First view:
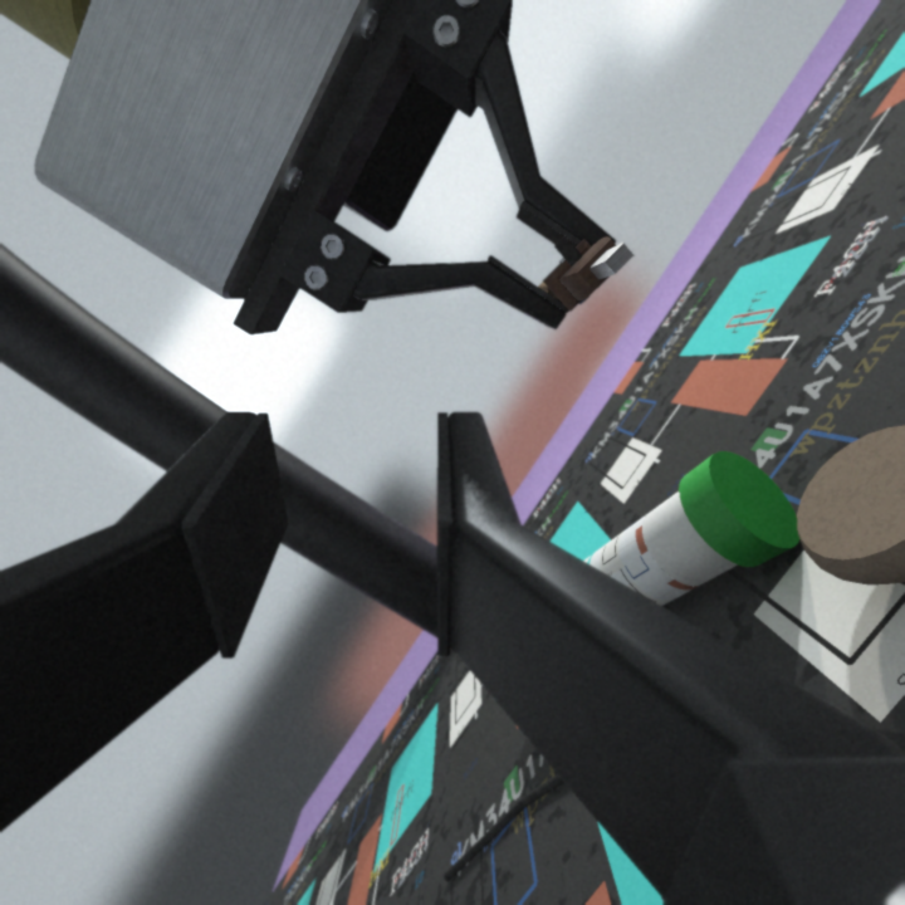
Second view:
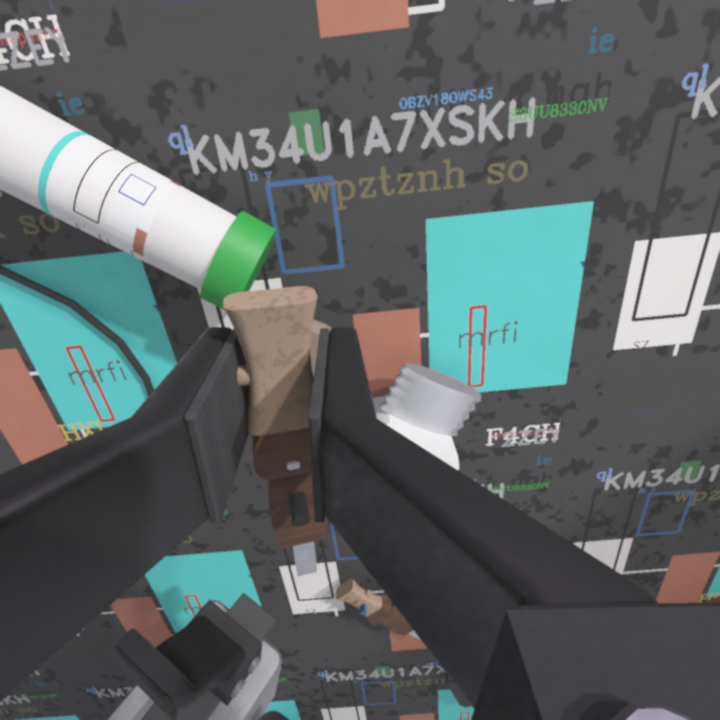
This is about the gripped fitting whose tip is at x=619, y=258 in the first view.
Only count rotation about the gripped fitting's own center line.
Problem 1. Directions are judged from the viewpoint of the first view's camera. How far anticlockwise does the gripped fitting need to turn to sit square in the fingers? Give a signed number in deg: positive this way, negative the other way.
13
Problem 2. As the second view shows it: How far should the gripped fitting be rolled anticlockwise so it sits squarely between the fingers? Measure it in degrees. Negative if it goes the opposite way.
-13
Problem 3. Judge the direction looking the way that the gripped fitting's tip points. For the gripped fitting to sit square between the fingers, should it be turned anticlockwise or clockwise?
clockwise
